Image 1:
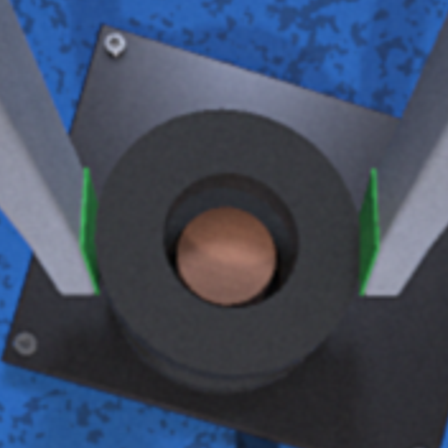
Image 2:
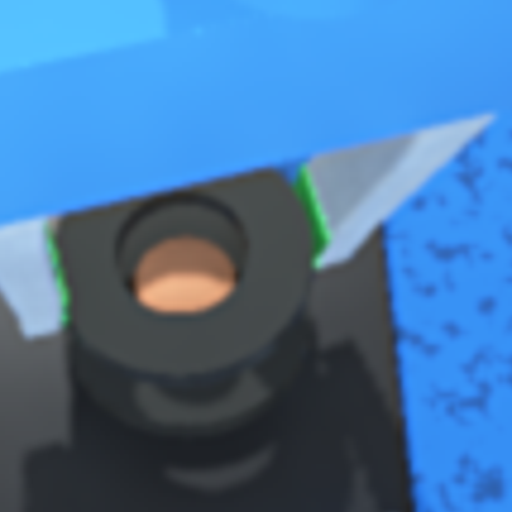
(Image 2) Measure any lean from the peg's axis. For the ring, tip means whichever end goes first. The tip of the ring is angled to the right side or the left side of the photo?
It is angled to the right side.

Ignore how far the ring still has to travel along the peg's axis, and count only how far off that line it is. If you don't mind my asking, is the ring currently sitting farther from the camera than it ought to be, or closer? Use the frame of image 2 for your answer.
farther

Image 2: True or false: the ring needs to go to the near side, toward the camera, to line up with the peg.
True

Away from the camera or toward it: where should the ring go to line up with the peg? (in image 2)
Toward it

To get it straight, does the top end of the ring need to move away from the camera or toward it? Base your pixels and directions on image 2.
Away

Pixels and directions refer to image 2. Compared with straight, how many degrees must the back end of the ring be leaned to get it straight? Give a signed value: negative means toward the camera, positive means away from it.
+2°

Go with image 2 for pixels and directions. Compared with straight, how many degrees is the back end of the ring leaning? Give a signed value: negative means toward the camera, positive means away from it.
-2°
